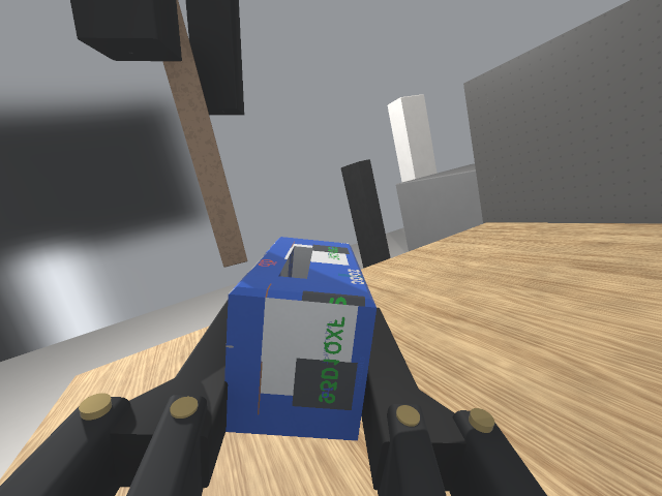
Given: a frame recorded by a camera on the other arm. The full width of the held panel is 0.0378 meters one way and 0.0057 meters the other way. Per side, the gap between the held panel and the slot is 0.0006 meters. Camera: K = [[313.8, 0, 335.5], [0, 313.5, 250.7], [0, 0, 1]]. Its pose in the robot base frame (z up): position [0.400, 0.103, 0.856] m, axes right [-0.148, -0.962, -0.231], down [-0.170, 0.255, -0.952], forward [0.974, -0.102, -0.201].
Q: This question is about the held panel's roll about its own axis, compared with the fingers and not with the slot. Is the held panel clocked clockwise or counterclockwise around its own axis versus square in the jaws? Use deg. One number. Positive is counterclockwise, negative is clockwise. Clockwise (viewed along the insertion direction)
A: +16
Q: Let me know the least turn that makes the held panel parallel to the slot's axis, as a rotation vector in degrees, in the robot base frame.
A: [16, 5, 3]
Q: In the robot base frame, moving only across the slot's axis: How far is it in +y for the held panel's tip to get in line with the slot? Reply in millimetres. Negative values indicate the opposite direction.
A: -18.5
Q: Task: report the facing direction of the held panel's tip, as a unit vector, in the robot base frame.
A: [0.14, 0.06, -0.99]
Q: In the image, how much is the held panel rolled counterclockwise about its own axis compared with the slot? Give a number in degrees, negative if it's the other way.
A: +17
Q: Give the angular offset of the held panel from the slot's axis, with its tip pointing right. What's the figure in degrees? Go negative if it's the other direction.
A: +16
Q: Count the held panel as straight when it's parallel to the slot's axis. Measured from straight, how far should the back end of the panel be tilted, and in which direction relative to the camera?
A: 5°, away from the camera
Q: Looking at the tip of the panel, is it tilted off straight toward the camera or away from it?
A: Away
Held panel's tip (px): [233, 245]
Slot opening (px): [299, 259]
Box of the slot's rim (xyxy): [278, 245, 313, 278]
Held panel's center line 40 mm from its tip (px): [192, 98]
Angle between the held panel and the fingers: 11 degrees
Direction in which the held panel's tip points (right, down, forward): [0.15, 0.93, 0.33]
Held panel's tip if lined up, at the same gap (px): [300, 252]
